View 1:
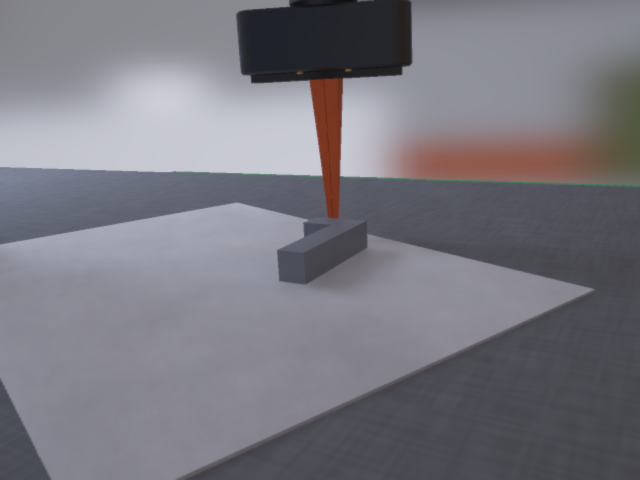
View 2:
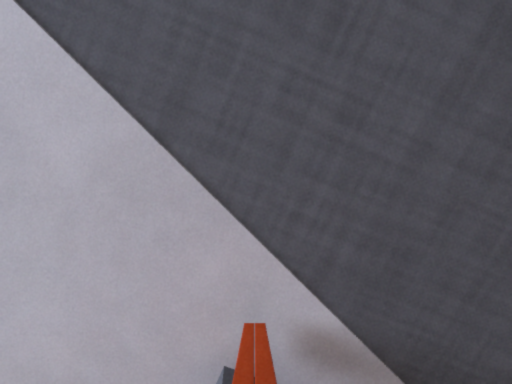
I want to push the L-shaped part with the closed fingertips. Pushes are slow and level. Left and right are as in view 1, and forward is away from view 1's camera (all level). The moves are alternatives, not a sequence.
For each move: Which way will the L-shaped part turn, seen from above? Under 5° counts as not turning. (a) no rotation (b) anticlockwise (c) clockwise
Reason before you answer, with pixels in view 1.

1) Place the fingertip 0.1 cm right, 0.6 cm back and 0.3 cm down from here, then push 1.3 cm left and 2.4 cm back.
Center of mass: (325, 245)
Path: (336, 227) to (318, 236)
Looking along the push, its line passes 2.0 cm right of the center of mass.
Pushing on the right turns it counterclockwise.
Answer: b

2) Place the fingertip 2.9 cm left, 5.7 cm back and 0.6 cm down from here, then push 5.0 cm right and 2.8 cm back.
Center of mass: (325, 245)
Path: (293, 251) to (370, 259)
Looking along the push, its line passes 0.7 cm right of the center of mass.
Pushing on the right turns it counterclockwise.
Answer: b

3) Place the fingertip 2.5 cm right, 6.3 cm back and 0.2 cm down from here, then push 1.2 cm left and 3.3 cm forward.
Center of mass: (325, 245)
Path: (373, 243) to (352, 232)
Looking along the push, its line passes 2.9 cm right of the center of mass.
Pushing on the right turns it counterclockwise.
Answer: b

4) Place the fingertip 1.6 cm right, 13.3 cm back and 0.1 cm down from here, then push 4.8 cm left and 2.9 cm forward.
Center of mass: (325, 245)
Path: (368, 275) to (283, 264)
Looking along the push, its line passes 5.0 cm left of the center of mass.
Pushing on the left turns it clockwise.
Answer: c

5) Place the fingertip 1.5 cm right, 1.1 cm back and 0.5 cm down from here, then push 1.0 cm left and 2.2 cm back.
Center of mass: (325, 245)
Path: (354, 230) to (342, 238)
The line of the push goes through the center of mass.
That leaves almost no lever to turn it.
Answer: a

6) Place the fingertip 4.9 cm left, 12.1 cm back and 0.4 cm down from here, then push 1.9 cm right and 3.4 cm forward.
Center of mass: (325, 245)
Path: (253, 278) to (289, 260)
Looking along the push, its line passes 0.8 cm left of the center of mass.
The fingertip meets that side 37° from head-on, so it slides along it, and the force ends up near the center of mass.
Answer: a
